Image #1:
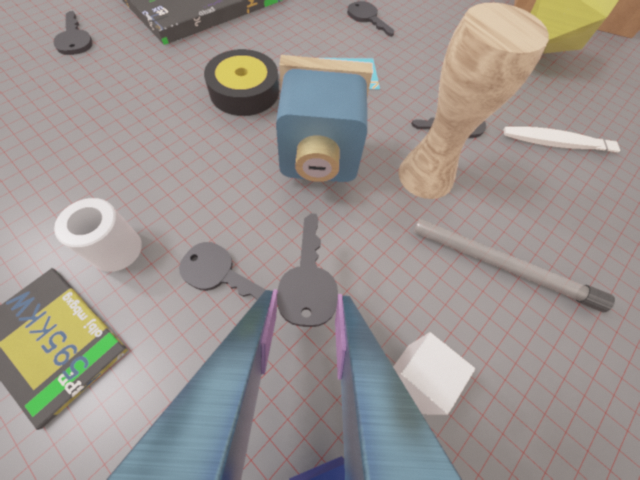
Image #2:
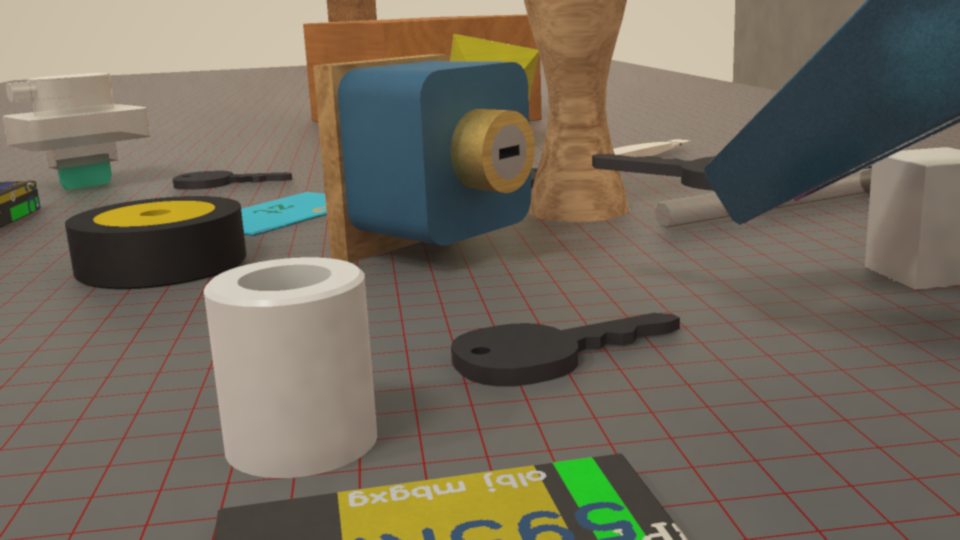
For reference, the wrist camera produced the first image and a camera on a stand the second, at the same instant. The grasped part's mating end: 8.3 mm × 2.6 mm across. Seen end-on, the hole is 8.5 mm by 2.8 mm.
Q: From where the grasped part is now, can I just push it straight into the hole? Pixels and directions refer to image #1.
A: Yes. It's lined up and straight, so slide it straight in.
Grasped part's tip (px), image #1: [313, 214]
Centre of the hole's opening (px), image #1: [317, 168]
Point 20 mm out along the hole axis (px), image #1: [314, 202]
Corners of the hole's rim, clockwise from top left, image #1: [308, 165], [325, 166], [325, 170], [308, 169]
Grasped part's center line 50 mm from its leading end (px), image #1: [305, 325]
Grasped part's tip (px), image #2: [594, 159]
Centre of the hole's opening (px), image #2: [509, 152]
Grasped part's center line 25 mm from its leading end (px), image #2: [686, 168]
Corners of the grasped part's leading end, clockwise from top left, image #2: [591, 155], [597, 153], [597, 164], [591, 165]
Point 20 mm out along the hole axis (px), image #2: [571, 157]
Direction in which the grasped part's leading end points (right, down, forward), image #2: [-0.75, -0.15, 0.65]
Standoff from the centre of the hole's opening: 27 mm
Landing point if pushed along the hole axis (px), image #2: [509, 152]
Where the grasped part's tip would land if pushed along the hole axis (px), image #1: [317, 168]
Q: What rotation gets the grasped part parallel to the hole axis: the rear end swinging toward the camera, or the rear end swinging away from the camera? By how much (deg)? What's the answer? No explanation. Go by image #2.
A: 0.0 degrees
